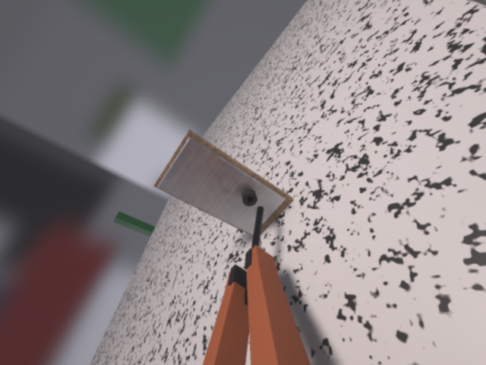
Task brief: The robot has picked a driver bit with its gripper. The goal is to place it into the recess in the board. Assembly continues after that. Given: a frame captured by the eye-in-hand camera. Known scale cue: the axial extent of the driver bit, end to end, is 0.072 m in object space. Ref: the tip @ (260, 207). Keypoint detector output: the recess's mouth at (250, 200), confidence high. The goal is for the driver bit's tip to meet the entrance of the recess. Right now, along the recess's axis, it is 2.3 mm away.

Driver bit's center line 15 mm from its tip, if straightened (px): (264, 219)
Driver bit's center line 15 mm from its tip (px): (258, 223)
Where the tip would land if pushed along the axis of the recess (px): (260, 205)

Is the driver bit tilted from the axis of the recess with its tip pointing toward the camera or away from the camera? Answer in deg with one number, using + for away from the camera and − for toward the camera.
-16

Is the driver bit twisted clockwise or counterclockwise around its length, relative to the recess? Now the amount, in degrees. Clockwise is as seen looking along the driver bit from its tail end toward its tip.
Hard to tell from this view: probably between 17° clockwise and 23° counterclockwise. I'd look again from closer, or from another side.
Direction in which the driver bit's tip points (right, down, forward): [0.15, -0.76, 0.64]

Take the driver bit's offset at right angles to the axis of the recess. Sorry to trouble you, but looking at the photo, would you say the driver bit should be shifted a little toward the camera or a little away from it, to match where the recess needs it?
toward

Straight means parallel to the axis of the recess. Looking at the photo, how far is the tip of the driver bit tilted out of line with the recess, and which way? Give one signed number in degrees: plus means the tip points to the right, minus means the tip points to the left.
20°

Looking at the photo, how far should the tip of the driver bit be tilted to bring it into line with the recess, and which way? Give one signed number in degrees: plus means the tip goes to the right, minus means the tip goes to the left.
-20°
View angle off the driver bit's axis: 55°
